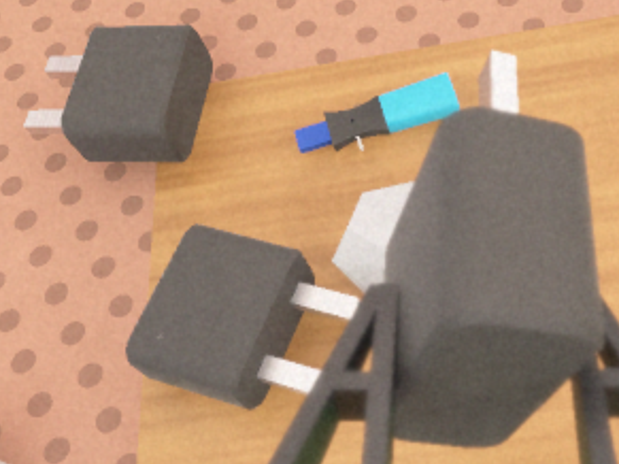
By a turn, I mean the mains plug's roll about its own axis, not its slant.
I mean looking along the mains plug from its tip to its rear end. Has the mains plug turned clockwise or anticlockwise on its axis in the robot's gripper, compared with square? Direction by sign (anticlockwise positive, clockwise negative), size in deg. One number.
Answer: 18
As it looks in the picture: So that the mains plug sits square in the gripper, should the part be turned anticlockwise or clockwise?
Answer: anticlockwise
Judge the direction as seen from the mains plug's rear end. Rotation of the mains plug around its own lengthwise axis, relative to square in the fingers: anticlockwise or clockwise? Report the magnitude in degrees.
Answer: 18° clockwise
